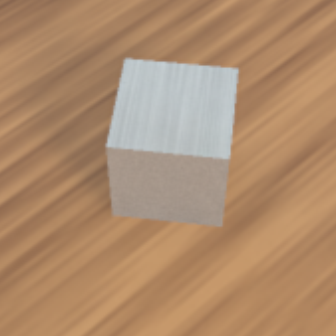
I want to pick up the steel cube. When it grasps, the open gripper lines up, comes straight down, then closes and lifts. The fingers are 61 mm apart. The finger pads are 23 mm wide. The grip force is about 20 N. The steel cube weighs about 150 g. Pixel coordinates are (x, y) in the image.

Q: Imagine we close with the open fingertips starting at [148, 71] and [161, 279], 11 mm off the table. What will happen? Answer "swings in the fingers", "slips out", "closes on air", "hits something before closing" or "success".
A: success
